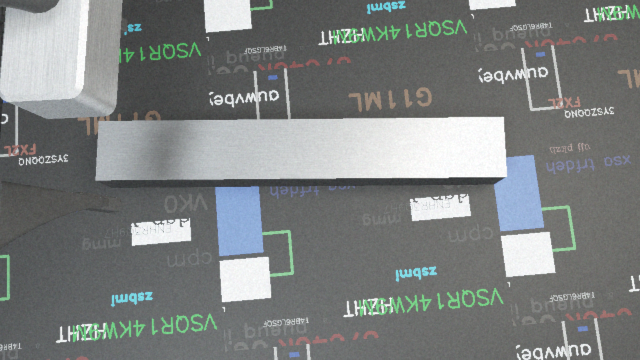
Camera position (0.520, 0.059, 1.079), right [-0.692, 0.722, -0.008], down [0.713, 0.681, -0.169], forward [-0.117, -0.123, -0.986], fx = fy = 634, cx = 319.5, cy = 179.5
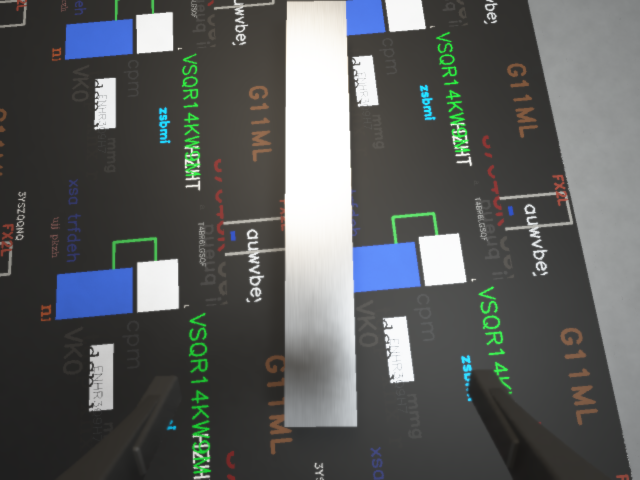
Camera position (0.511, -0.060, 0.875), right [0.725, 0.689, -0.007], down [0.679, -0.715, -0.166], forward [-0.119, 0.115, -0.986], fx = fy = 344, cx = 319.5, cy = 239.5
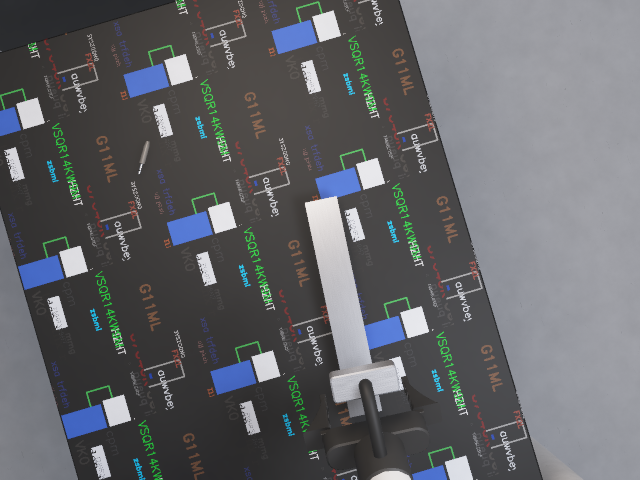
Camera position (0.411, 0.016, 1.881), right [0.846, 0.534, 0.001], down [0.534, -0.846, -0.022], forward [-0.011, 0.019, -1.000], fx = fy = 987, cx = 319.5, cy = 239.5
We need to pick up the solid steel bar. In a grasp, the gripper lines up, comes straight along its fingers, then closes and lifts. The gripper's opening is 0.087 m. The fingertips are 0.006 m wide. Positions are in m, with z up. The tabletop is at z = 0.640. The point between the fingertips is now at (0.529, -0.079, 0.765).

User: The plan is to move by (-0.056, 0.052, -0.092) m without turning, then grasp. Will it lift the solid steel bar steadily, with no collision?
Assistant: No

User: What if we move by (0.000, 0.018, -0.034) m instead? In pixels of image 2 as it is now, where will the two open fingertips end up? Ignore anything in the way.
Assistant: (247, 331) and (461, 326)

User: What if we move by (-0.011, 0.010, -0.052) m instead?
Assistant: (227, 324) and (416, 320)
